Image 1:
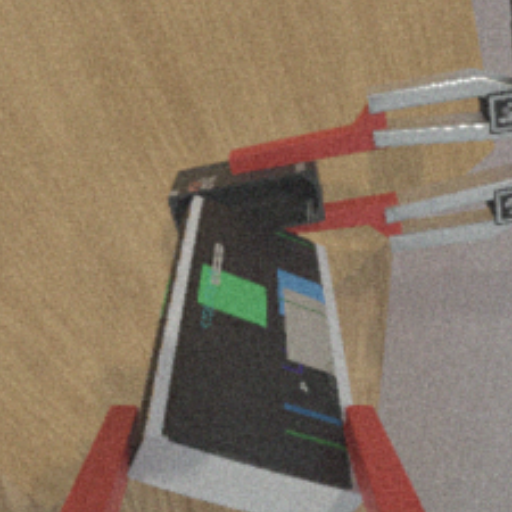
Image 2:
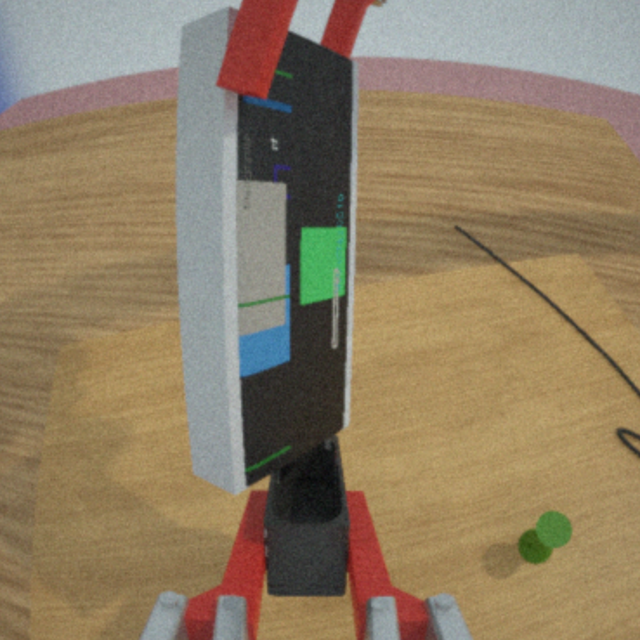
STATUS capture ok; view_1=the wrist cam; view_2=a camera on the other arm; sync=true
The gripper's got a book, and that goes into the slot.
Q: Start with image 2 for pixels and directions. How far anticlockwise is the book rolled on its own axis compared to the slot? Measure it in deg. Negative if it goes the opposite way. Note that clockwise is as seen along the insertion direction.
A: -37
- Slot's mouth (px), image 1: (246, 208)

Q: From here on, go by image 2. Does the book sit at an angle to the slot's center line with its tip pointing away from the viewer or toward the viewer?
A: Away

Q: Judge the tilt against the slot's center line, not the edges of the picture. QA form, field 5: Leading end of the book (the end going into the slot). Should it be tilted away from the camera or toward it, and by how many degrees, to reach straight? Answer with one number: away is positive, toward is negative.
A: -2°

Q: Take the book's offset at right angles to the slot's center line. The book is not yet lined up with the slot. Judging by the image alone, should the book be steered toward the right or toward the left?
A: Toward the right
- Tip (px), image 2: (279, 447)
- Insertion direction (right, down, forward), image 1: [0.02, -0.47, 0.88]
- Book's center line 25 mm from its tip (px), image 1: (250, 272)

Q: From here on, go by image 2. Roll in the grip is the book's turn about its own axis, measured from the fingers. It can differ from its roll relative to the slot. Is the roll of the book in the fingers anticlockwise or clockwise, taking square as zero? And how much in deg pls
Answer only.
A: 23° clockwise
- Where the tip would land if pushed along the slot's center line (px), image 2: (279, 473)

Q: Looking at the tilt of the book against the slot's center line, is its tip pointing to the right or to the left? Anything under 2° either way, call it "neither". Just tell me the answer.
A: neither

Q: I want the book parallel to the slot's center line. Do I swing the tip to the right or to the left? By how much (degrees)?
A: 0°
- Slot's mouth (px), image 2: (307, 472)
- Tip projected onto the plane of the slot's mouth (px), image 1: (252, 227)
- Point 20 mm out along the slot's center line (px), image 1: (243, 232)

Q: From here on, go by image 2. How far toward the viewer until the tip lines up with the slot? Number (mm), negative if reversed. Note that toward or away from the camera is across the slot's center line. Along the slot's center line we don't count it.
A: 0
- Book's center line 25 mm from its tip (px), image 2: (277, 374)
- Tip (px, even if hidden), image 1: (251, 238)

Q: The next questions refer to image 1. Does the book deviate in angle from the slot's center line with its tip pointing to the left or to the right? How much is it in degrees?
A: 2° left

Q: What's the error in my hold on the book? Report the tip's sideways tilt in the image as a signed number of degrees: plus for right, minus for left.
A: -2°
